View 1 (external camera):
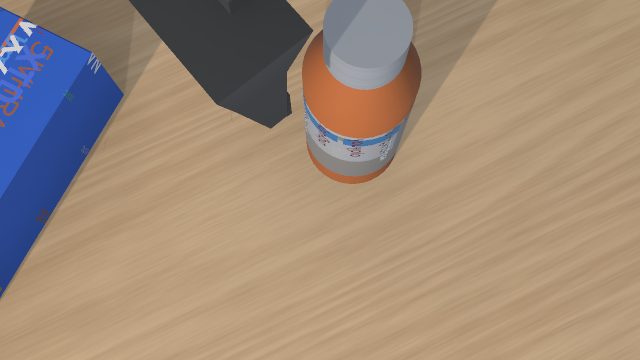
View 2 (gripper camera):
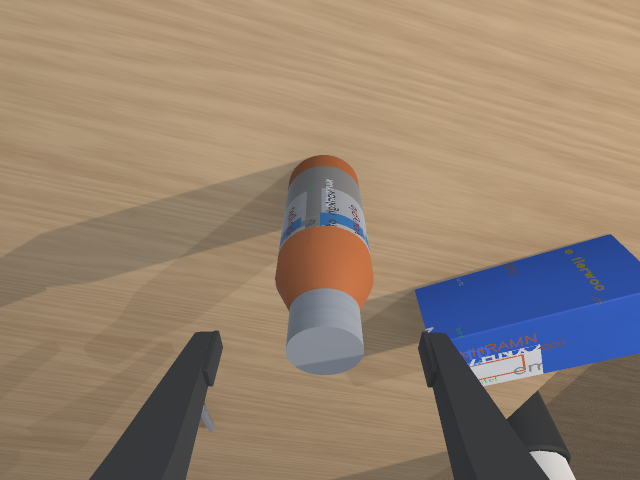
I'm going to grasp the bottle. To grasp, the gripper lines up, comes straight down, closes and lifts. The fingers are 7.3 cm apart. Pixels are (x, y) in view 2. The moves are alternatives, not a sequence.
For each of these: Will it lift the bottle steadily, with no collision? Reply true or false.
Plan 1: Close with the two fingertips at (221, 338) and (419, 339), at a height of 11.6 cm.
true
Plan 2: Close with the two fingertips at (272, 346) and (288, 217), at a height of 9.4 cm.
false
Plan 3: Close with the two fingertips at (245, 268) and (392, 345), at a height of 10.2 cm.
true
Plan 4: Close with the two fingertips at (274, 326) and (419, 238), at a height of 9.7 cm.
true
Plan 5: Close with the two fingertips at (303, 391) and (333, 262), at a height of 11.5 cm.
true
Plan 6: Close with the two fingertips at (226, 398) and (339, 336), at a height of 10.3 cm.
false
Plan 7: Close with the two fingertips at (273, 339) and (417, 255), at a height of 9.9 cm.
true
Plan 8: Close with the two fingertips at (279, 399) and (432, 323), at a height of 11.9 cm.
false
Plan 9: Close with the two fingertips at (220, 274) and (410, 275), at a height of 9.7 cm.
false
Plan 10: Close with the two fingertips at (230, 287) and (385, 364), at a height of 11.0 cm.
true
